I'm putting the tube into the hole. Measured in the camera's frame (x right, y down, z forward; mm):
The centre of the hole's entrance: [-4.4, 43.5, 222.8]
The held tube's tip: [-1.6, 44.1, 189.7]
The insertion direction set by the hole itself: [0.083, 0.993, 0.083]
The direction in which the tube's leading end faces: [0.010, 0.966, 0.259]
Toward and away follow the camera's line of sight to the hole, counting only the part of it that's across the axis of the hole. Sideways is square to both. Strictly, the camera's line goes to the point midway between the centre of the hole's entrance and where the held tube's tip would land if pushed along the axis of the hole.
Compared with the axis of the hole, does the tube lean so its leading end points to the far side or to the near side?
Far side

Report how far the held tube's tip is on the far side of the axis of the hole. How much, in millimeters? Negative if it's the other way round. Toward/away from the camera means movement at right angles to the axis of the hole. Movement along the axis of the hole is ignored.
-33

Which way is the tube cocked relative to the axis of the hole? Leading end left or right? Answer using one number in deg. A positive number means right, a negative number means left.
-4

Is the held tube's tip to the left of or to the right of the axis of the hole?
Right
